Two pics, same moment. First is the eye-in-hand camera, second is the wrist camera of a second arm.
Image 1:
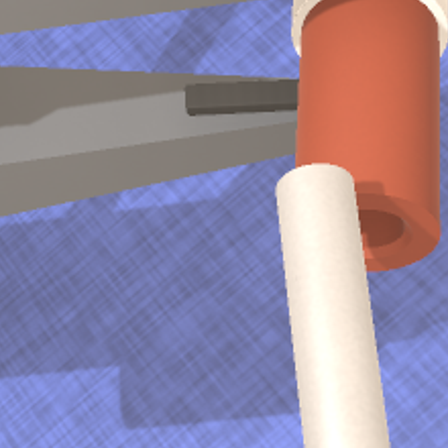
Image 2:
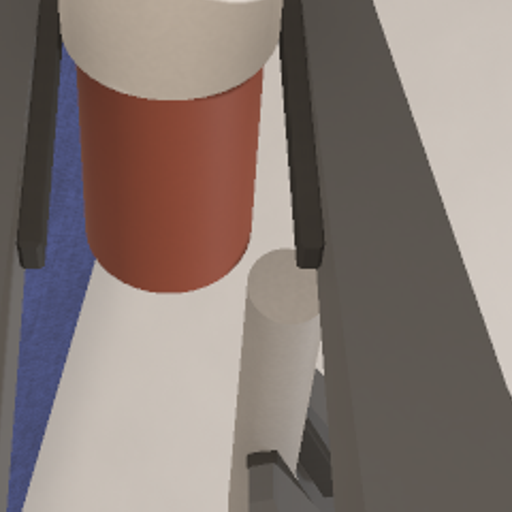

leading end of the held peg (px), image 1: (314, 187)
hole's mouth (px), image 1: (366, 235)
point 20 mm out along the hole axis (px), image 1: (363, 358)
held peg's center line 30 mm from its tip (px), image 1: (340, 391)
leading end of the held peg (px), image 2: (288, 285)
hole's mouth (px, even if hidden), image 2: (168, 223)
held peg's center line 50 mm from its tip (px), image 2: (267, 439)
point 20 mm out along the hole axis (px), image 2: (167, 313)
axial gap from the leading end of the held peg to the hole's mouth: 2.3 mm
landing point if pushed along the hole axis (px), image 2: (289, 274)
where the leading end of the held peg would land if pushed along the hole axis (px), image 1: (315, 172)

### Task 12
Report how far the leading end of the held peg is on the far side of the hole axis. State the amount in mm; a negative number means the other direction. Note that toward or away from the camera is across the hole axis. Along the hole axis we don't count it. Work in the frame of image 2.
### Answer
-6.7

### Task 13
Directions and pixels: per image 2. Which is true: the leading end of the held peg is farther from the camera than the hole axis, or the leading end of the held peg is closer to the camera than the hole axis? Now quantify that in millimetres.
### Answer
closer, 6.7 mm

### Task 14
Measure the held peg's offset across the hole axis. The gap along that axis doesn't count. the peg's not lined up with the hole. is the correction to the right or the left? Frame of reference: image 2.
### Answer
to the left

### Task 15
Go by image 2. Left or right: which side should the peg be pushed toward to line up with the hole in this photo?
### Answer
left

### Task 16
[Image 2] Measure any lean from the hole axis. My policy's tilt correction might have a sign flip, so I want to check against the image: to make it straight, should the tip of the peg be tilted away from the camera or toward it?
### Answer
The tip should be tilted away from the camera.

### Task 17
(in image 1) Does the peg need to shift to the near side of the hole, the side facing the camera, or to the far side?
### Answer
far

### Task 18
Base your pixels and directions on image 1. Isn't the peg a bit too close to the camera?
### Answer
Yes
